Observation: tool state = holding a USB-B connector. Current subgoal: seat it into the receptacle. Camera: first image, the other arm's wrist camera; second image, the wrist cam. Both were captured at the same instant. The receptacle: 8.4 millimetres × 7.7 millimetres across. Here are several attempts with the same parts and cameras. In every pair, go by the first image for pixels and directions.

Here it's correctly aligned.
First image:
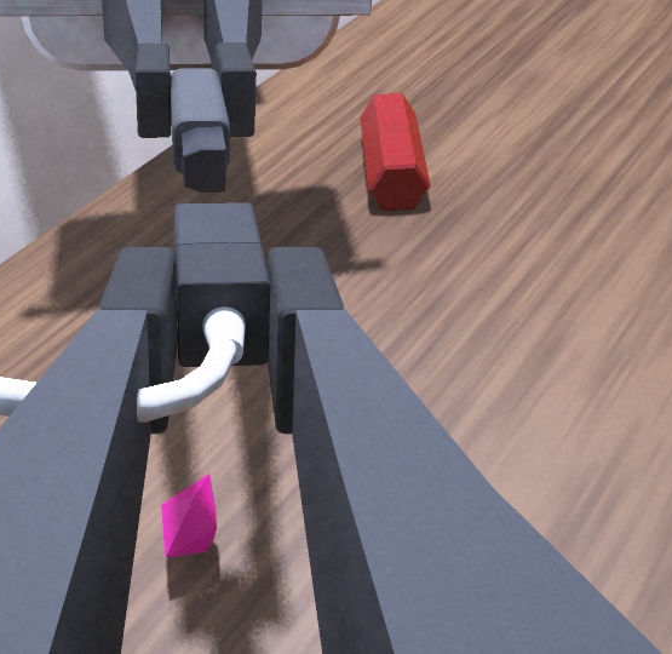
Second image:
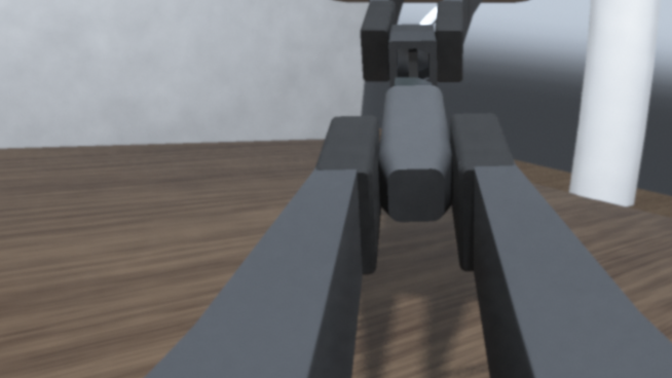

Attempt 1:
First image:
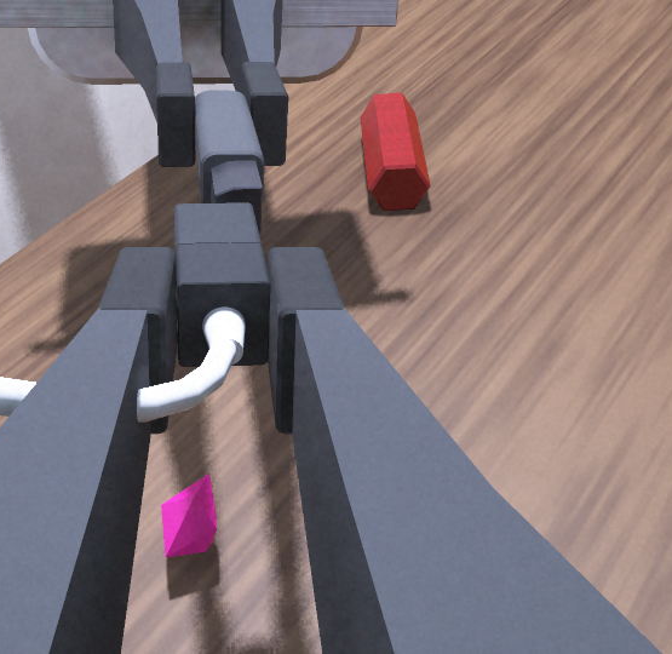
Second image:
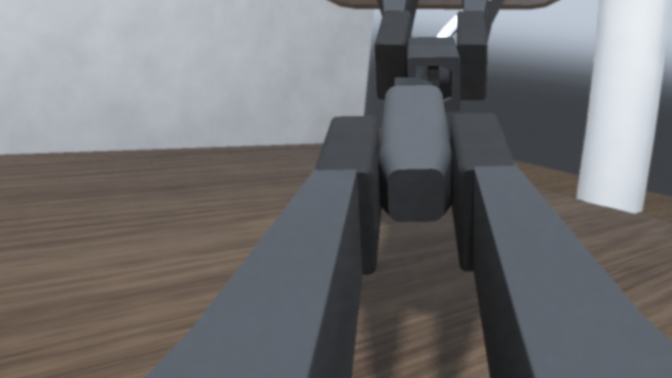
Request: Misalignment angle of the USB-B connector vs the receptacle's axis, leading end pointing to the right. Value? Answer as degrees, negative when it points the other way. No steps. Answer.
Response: 0
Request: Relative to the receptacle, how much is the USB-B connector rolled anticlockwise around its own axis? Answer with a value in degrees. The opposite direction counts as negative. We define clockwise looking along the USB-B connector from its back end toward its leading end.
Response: 0
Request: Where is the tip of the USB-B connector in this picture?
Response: (238,211)
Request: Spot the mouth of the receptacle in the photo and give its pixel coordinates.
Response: (213,241)
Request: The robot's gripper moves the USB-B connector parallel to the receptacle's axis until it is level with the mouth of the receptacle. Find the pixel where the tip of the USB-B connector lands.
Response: (243,240)
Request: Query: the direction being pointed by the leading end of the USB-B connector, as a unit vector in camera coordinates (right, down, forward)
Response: [0.06, 0.51, -0.86]

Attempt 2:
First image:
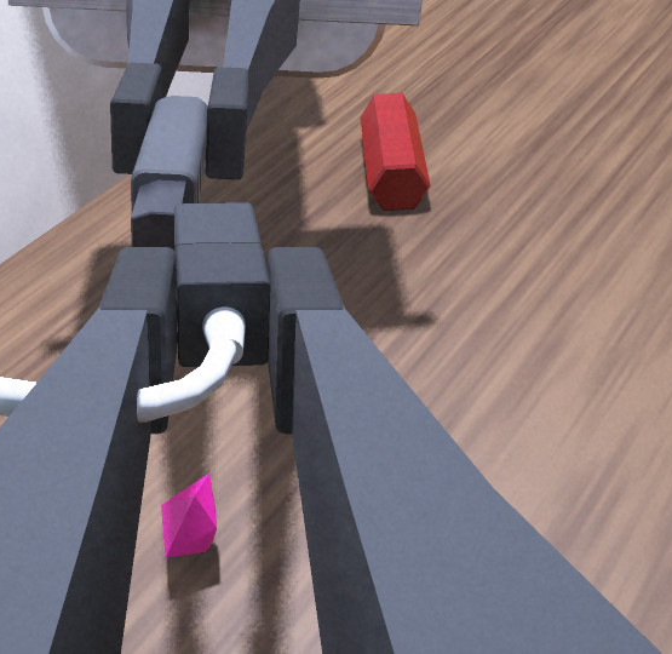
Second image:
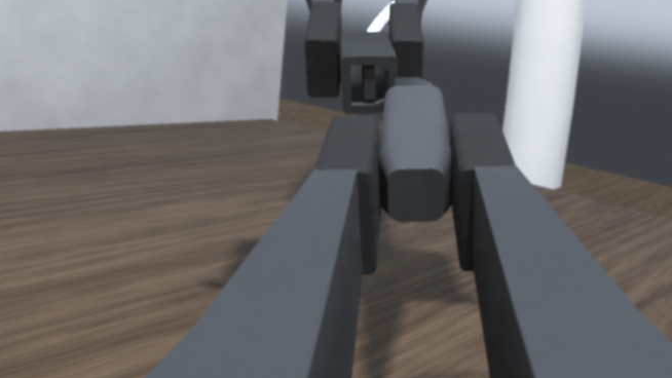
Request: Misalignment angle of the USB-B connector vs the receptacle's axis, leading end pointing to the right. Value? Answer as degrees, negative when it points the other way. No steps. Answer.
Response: -6
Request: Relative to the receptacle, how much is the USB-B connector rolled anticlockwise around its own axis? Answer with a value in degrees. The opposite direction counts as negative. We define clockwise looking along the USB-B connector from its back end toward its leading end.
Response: 2
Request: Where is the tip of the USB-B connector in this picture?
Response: (155,236)
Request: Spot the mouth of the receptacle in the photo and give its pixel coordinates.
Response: (213,241)
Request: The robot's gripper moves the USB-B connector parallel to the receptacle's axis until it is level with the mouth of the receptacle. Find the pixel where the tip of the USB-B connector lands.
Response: (155,250)
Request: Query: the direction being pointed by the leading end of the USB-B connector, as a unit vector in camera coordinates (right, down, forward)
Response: [-0.05, 0.54, -0.84]
